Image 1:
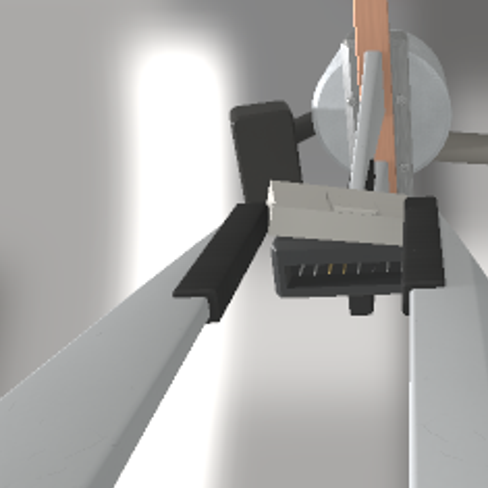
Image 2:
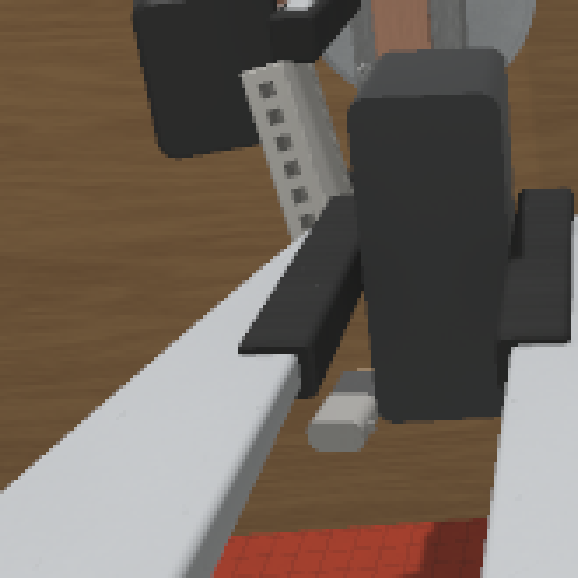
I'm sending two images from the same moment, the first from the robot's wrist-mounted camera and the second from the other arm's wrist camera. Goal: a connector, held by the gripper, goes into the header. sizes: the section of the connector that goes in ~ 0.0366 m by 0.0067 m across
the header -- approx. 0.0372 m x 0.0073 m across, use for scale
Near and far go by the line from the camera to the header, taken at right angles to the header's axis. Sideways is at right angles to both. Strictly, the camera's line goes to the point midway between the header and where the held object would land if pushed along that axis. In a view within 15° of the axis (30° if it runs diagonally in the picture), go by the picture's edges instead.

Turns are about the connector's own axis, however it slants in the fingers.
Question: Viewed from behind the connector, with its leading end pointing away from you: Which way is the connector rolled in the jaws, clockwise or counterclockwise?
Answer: Clockwise
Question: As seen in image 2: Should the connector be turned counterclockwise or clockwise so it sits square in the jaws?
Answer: Clockwise
